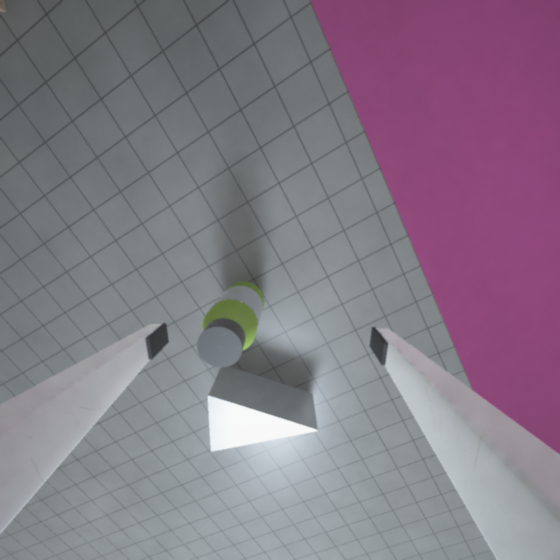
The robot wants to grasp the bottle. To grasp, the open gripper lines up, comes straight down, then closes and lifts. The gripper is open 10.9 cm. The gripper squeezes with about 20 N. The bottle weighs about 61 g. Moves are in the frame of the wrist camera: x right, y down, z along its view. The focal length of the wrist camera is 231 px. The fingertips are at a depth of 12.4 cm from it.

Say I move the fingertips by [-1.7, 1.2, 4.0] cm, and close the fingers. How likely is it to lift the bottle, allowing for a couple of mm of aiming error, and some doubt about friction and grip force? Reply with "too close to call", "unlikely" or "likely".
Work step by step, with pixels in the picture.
Open fingertips: [171, 336] and [324, 339]
Their height above the table: 6.1 cm
Way in: clear.
The fingers overlap it by 2.2 cm from their tips.
Width at the pads: 3.5 cm
Once gripped, the pads press on it about 25° from head-on.
Weight: about 61 g
Center of mass: [235, 316], 0.5 cm horizontally from the middle of where it's gripped
The pads can hold that.
Answer: likely
